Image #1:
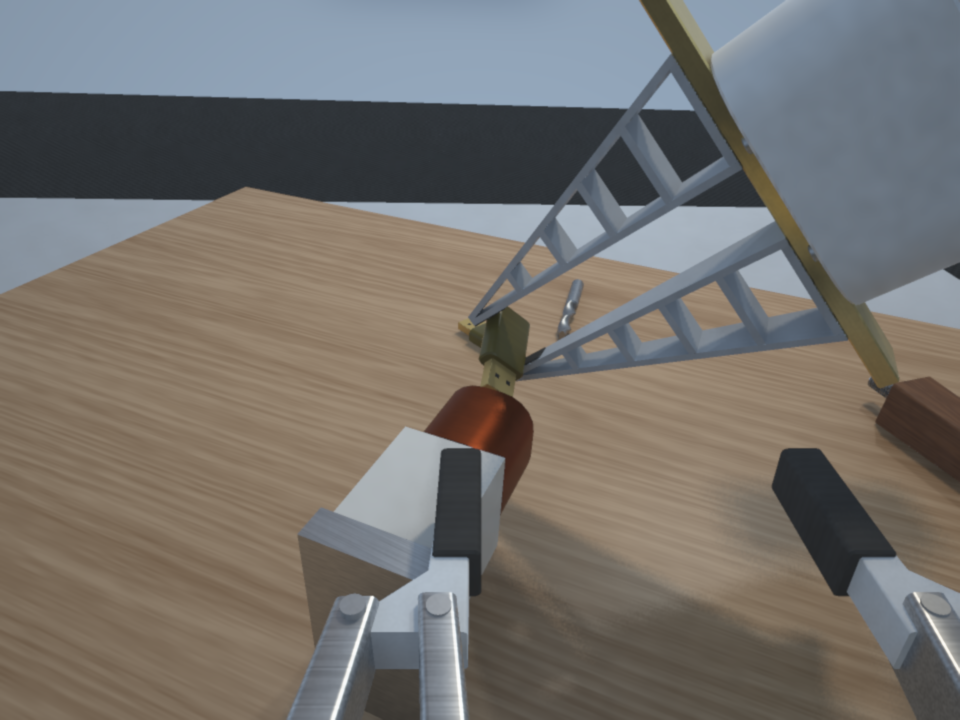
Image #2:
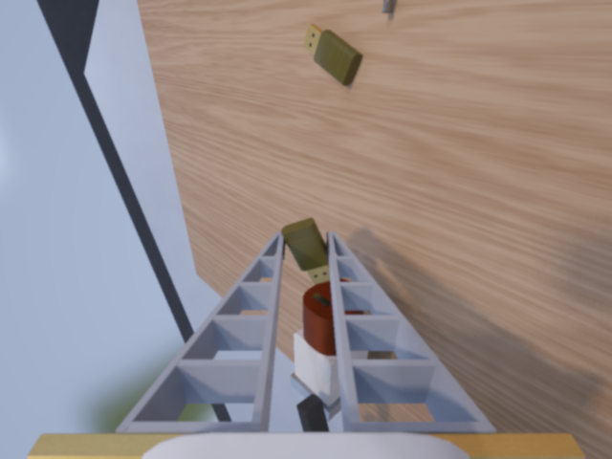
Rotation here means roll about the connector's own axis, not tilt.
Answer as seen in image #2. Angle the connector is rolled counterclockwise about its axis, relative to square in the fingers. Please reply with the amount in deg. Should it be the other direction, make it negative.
-3

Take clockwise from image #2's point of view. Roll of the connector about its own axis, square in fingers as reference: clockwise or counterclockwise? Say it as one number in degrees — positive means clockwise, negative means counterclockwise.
3

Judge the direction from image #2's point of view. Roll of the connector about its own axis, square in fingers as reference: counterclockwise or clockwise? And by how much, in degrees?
Clockwise, 3°

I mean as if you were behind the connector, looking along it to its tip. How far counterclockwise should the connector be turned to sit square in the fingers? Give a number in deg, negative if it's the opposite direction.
3
